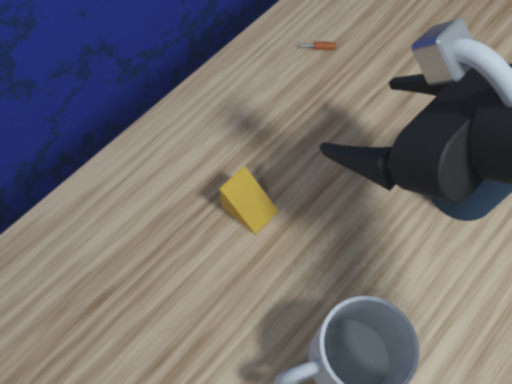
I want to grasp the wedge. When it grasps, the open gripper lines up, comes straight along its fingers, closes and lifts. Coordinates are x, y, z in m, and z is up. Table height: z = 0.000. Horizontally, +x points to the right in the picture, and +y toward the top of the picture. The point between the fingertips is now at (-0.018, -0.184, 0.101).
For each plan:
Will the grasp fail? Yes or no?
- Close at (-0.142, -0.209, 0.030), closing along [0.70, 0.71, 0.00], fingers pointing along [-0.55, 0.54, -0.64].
No
